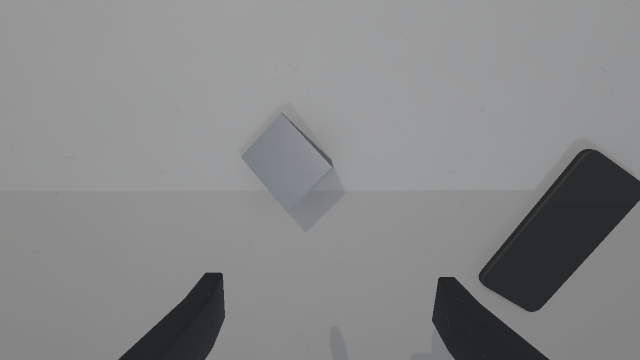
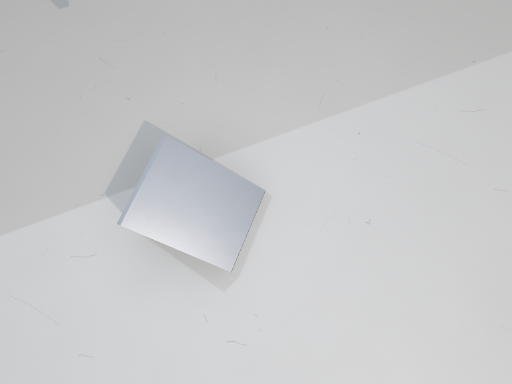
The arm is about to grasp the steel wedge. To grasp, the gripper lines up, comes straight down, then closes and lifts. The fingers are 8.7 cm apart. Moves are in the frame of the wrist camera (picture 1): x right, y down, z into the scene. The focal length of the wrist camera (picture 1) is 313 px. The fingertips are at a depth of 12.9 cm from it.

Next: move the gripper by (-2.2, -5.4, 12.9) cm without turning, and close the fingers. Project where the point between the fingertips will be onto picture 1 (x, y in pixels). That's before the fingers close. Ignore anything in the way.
(298, 174)

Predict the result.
It slips out of the fingers as they lift.
